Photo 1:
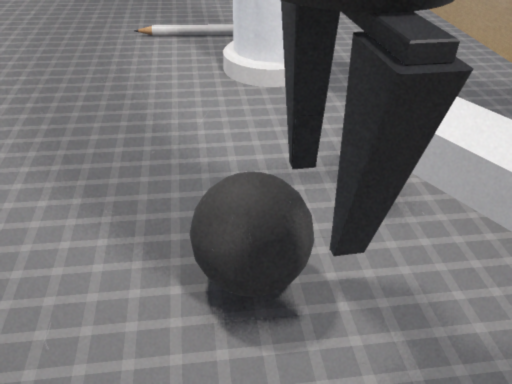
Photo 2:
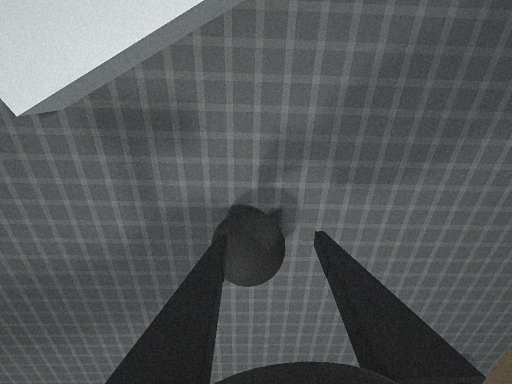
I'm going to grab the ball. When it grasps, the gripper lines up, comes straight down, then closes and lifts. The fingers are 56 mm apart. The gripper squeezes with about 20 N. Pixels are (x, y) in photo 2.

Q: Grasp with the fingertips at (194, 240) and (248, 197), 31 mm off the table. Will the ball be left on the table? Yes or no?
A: Yes
